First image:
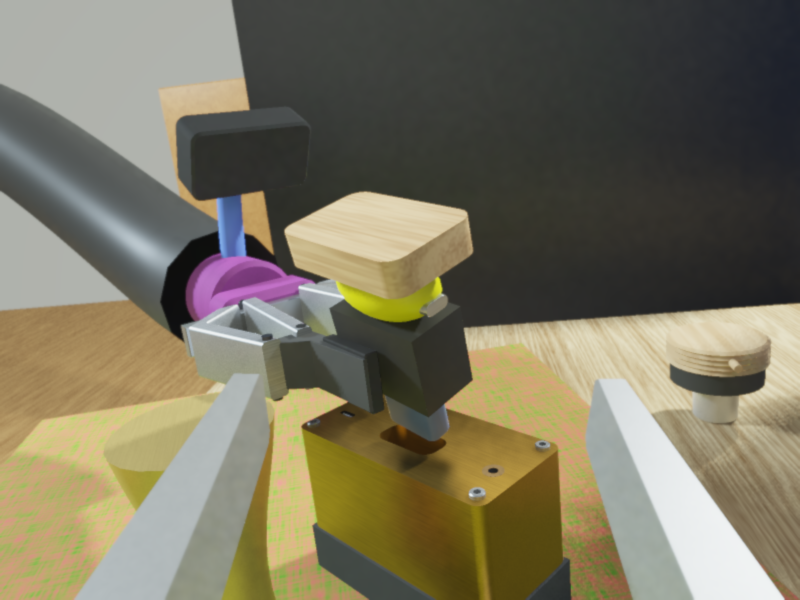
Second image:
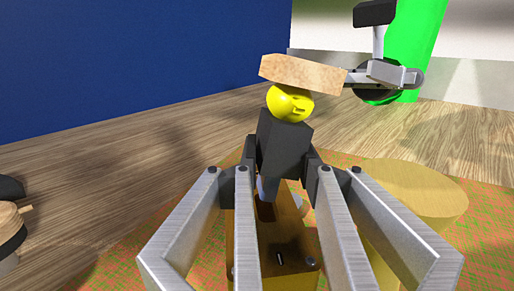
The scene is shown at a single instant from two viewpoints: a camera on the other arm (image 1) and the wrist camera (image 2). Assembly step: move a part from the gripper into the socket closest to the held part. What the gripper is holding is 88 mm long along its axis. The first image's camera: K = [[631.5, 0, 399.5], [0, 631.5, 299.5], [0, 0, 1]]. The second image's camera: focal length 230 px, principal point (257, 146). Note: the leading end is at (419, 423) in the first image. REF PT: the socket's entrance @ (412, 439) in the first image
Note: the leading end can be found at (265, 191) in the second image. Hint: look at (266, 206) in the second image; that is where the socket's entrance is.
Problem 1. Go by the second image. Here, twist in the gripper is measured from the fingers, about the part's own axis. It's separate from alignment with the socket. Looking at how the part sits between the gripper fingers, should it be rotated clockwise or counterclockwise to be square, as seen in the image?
Clockwise

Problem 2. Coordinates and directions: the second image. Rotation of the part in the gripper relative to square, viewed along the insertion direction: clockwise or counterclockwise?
Counterclockwise

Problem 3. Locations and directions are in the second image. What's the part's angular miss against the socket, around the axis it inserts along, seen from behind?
2 degrees clockwise

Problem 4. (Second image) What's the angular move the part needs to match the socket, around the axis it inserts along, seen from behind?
2 degrees counterclockwise

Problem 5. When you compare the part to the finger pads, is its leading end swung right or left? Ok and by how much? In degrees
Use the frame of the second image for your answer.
left, 12°

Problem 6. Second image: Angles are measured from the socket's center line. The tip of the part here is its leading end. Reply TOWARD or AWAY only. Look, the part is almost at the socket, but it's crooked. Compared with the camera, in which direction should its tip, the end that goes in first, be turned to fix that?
AWAY

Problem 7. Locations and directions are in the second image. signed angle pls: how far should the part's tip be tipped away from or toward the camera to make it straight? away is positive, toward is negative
+9°

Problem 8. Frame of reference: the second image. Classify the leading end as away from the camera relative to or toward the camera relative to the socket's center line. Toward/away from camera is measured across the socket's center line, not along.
away

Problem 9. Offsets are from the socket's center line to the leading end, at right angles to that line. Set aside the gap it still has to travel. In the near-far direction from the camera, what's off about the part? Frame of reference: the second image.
It's too far from the camera.
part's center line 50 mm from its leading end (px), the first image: (394, 319)
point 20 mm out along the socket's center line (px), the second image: (266, 183)
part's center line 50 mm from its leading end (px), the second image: (282, 124)
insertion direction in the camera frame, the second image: [0.00, 0.89, 0.46]
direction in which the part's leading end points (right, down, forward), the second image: [-0.22, 0.92, 0.31]
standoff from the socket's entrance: 8.6 mm
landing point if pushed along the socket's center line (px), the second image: (264, 201)
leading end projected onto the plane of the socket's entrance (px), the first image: (421, 442)

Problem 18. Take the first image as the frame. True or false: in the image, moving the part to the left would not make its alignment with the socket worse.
True

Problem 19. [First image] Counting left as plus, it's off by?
-3.7 mm
